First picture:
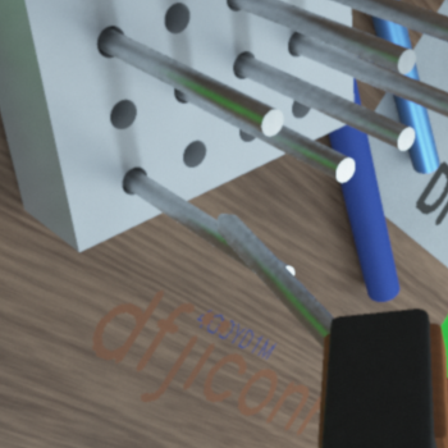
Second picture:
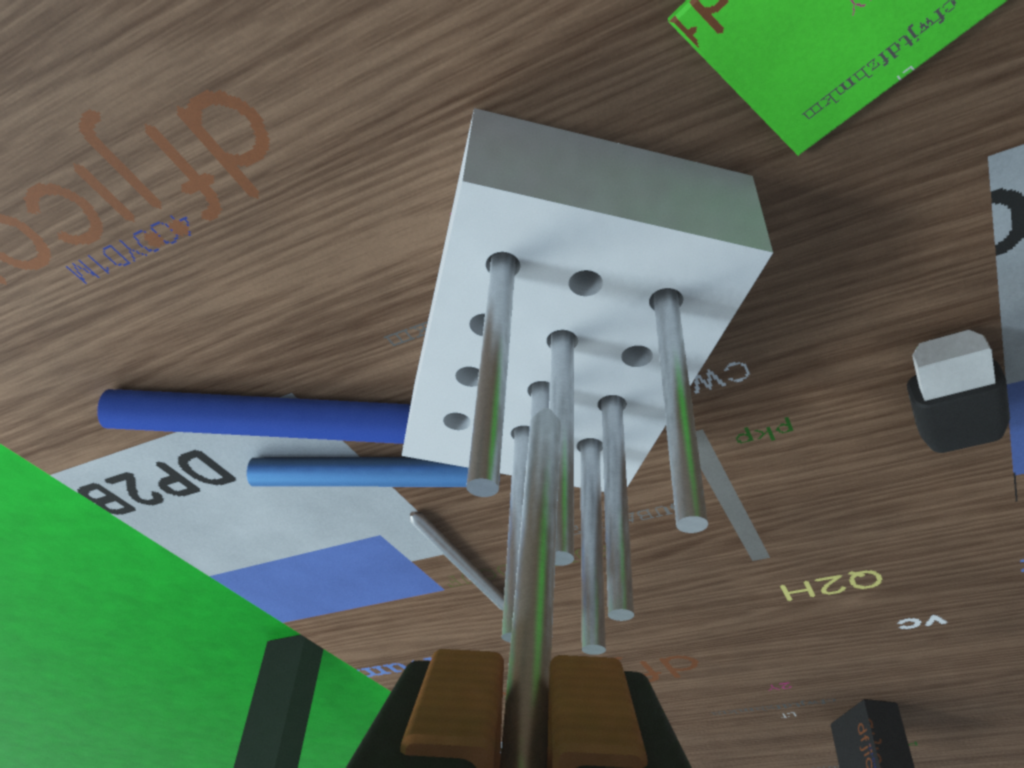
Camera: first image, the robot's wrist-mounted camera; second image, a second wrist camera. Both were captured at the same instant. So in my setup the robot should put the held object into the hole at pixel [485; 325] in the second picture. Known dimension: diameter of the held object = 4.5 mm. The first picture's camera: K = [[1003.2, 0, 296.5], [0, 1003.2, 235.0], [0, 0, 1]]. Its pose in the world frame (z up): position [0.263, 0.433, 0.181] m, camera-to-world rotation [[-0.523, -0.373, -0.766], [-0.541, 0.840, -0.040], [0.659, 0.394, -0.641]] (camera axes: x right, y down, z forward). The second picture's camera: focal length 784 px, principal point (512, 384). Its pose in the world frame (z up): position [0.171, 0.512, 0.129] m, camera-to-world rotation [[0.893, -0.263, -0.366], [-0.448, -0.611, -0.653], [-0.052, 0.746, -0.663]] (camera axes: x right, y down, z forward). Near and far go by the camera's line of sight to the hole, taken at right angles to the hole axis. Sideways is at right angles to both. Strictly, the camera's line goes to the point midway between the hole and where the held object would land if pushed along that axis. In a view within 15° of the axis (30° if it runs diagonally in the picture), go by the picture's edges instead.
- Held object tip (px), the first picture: (221, 217)
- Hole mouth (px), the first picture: (194, 154)
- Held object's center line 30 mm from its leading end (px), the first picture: (308, 311)
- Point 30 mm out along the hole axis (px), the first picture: (284, 205)
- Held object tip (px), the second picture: (546, 412)
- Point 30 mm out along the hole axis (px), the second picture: (472, 448)
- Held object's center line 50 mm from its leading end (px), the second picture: (525, 731)
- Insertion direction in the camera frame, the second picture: [0.05, -0.75, 0.66]
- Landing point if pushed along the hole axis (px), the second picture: (550, 262)
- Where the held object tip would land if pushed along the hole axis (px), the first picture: (117, 152)
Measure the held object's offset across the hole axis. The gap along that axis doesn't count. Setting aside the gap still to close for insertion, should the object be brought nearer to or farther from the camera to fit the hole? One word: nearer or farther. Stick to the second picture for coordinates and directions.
farther
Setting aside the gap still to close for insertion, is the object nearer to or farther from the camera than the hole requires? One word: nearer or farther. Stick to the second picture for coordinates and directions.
nearer
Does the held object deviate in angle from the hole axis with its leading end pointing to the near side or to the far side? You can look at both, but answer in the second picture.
Far side
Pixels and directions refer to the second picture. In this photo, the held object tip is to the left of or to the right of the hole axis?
Right
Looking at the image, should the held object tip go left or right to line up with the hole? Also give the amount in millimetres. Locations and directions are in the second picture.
Left, 11.3 mm
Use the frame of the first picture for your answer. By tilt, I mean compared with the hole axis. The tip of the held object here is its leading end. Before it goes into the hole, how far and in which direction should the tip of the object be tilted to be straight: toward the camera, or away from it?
4° toward the camera
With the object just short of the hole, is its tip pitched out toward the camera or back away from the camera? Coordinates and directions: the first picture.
Back away from the camera
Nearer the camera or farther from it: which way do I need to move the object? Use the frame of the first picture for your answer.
Farther from it.
